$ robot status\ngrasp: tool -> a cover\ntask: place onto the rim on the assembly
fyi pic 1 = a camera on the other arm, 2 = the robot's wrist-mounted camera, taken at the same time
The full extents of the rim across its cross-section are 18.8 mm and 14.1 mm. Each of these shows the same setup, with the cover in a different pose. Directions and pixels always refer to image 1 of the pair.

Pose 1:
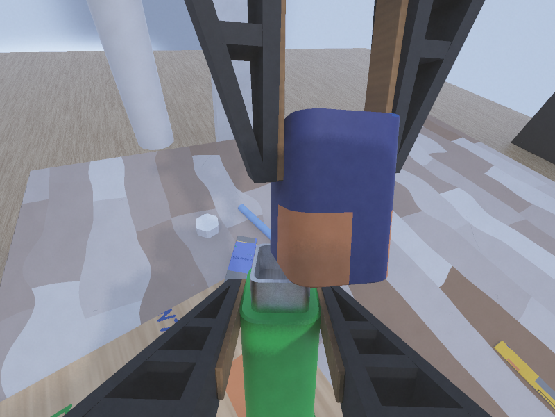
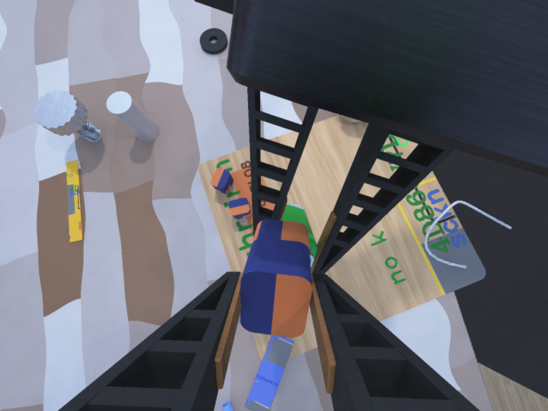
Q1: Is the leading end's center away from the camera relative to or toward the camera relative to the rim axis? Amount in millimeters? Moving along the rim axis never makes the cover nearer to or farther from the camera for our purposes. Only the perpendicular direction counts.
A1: toward, 11.1 mm

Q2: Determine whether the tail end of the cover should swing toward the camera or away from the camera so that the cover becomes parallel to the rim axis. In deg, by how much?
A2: toward, 12°

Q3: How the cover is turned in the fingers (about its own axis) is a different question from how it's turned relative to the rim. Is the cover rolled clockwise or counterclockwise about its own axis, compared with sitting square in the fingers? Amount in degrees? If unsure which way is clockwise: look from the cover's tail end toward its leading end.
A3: clockwise, 3°

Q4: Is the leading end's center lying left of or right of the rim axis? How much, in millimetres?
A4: right, 9.1 mm
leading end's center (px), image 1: (320, 261)
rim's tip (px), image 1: (280, 260)
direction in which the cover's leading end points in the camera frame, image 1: [-0.01, 0.99, 0.13]

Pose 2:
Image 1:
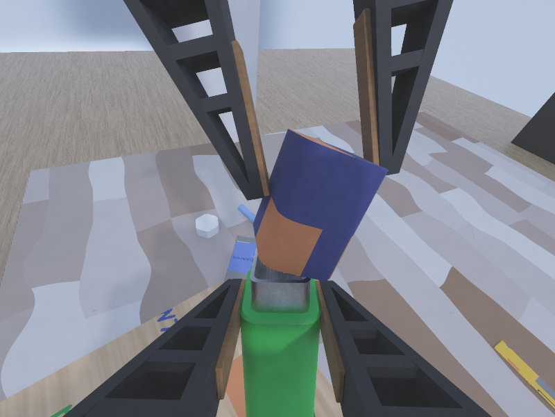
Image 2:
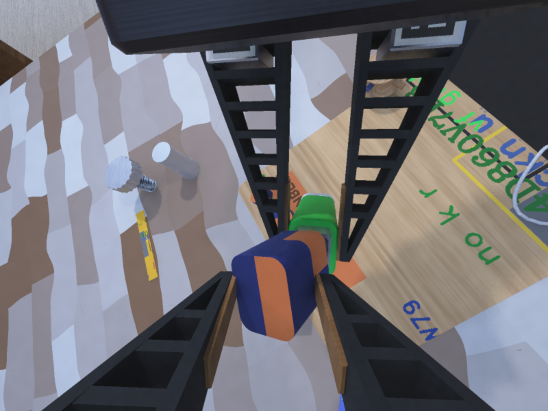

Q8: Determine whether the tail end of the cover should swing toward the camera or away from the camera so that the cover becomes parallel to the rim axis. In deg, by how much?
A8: away, 1°

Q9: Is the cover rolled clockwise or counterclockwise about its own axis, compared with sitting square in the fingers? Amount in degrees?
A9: counterclockwise, 11°

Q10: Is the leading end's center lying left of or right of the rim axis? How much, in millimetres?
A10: right, 2.0 mm
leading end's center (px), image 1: (288, 247)
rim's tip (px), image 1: (280, 260)
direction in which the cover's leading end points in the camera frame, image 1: [-0.34, 0.88, 0.34]

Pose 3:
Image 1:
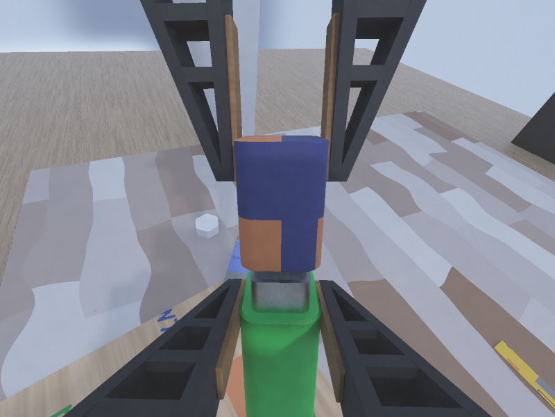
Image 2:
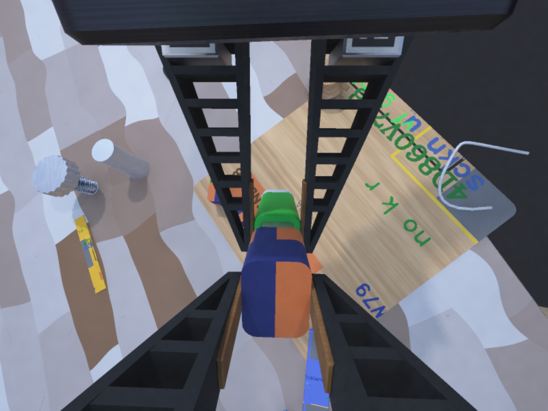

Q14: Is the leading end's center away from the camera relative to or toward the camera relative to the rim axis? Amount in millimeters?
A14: 0.0 mm

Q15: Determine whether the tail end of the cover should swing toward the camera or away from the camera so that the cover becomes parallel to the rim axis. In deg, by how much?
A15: 0°

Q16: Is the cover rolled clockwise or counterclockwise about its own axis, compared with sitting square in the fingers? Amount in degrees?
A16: 0°

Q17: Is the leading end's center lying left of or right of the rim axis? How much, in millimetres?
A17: 0.0 mm
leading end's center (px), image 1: (280, 246)
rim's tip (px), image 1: (280, 260)
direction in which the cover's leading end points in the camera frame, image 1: [0.00, 0.94, 0.33]

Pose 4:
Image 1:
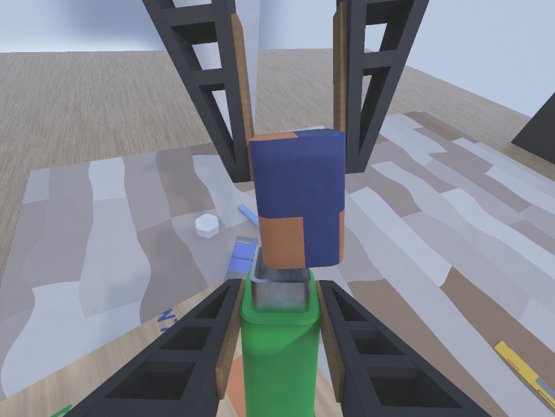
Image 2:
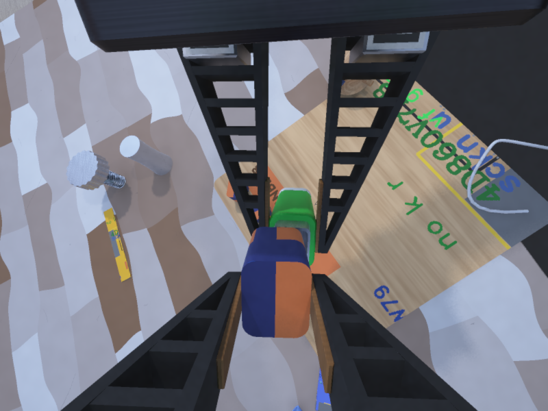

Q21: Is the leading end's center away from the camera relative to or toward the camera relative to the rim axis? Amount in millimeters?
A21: away, 0.5 mm

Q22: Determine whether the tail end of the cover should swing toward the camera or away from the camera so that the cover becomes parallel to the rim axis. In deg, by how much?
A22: away, 1°

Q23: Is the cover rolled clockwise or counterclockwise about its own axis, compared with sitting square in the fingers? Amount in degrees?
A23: 0°

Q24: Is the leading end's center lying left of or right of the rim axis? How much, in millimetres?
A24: right, 5.0 mm
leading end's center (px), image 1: (300, 243)
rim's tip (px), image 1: (280, 260)
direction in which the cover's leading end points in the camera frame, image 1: [0.09, 0.94, 0.34]

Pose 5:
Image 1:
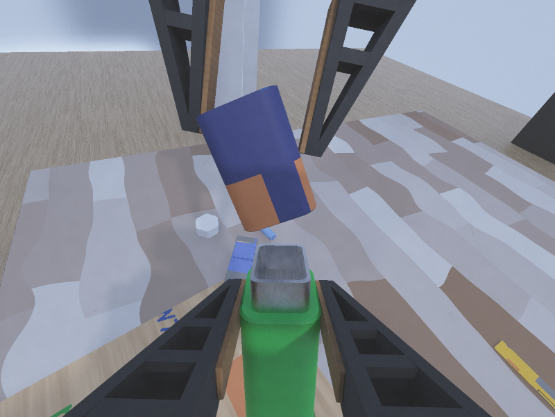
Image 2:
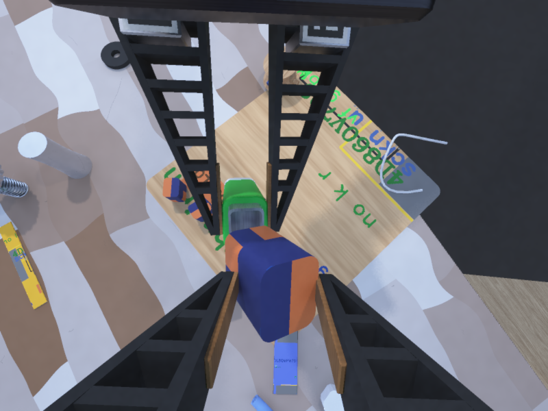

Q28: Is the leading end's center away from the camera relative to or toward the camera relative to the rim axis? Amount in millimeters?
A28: away, 5.6 mm

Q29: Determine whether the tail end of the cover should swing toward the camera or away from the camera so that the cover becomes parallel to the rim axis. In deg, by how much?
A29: toward, 1°

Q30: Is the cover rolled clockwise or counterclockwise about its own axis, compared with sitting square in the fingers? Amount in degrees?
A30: 0°

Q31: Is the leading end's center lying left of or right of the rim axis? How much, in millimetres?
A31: 0.0 mm
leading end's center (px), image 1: (280, 207)
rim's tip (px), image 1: (280, 260)
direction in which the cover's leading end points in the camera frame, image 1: [0.35, 0.89, 0.28]
